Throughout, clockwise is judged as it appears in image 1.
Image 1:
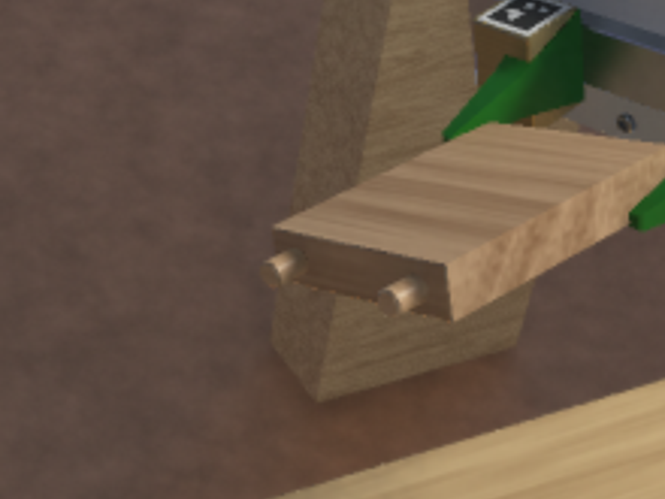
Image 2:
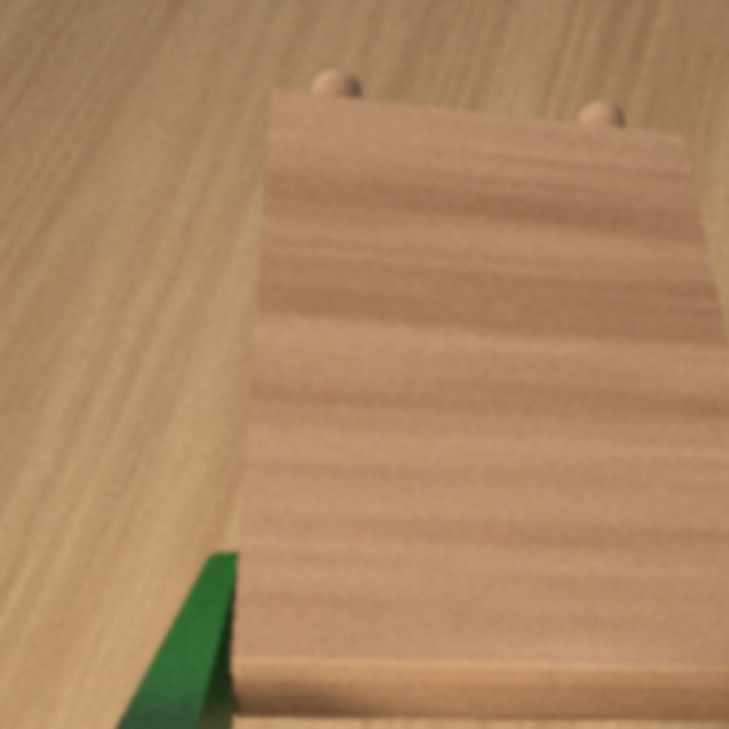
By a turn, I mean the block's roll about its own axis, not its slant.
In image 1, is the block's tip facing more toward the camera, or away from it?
Toward

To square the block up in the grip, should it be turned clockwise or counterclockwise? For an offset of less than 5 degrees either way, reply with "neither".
Clockwise

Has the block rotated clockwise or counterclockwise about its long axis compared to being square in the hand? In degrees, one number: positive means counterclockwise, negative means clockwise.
+12

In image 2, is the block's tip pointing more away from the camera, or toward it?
Away
